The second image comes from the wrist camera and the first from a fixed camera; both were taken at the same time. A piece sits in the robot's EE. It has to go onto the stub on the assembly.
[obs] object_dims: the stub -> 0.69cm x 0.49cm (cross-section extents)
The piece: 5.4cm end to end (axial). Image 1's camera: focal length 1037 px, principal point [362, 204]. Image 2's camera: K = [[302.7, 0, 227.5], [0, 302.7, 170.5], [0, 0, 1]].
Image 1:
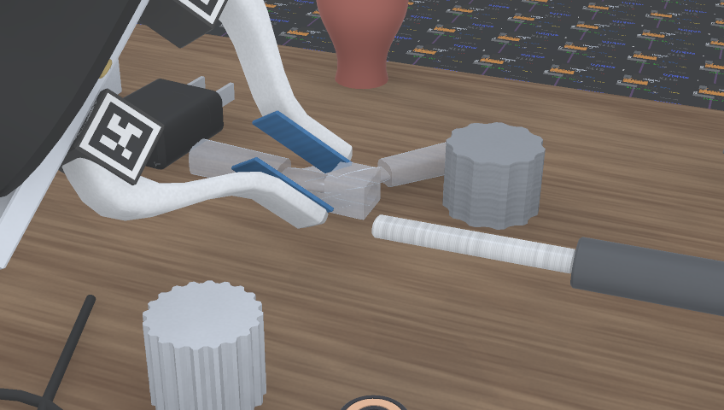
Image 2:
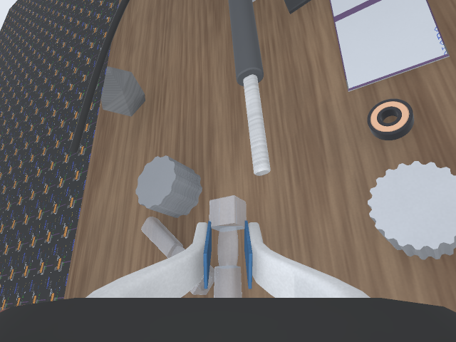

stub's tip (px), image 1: [375, 225]
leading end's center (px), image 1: [372, 194]
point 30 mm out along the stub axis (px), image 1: [265, 205]
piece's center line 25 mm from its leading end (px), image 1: [288, 176]
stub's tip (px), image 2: [262, 173]
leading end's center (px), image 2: [227, 200]
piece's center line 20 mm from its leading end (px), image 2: [227, 249]
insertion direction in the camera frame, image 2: [-0.06, -0.89, 0.45]
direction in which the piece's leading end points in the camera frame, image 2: [0.00, -0.91, 0.42]
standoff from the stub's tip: 6.7 mm
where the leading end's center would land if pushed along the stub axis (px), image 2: [226, 186]
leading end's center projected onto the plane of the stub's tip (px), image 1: [396, 198]
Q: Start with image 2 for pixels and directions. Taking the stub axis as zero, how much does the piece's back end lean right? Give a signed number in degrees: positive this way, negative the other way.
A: -4
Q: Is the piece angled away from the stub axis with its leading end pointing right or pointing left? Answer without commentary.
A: right
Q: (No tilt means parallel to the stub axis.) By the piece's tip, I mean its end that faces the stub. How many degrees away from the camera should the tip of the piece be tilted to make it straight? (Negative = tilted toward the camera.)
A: 2°
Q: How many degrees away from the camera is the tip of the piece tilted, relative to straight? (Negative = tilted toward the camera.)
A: -2°
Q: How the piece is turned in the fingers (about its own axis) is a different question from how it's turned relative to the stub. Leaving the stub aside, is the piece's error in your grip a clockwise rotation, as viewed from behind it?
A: No
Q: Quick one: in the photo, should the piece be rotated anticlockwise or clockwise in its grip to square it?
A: It should be rotated clockwise in its grip.
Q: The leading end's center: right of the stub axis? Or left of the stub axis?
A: left
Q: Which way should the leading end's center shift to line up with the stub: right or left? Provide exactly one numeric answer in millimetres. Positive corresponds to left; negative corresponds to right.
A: -15.0
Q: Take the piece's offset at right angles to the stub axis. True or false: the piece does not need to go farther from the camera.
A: True
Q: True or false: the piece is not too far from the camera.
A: False
